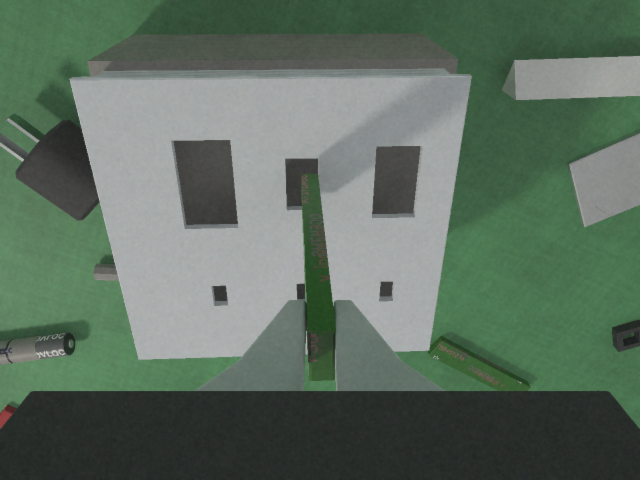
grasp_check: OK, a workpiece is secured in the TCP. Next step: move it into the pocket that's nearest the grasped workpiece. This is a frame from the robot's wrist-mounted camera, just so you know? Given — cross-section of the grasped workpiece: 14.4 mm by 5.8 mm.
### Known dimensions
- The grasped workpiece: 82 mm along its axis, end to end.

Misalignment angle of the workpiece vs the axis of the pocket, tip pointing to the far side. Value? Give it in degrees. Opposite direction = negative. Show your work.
If it were straight, the workpiece would be seen about 25° from end-on
It's seen about 25° from end-on
Its tail end leans 25 - 25 = 0°
Final answer: 0
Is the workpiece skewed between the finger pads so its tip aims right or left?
Left
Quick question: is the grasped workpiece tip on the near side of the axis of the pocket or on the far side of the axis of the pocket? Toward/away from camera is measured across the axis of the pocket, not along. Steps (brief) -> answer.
Tip at (309,192), pocket at (302,184)
Gap along the axis ≈ 4.7 mm
Pushed straight in, it lands at (309,186)
Its miss has a component of 2.0 px to the far side
Scale that way ≈ 2.53 px/mm
Offset = 2.0 / 2.53 = 0.8 mm
Final answer: Far side
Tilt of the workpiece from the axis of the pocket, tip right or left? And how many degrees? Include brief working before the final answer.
Tip at (309,192)
50 mm back along its center line: (315,272)
If it were straight, that would be at (315,272)
The difference has a component of 0.2 px right
At about 3.73 px/mm, that's 0.2 / 3.73 = 0.1 mm
Its tail end leans asin(0.1 / 50) = 0° that way
Final answer: 0 degrees
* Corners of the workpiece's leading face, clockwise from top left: (303,175), (316,175), (316,208), (303,208)
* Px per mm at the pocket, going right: 2.8
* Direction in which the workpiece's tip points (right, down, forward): [-0.05, -0.51, 0.86]
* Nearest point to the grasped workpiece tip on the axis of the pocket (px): (302,190)
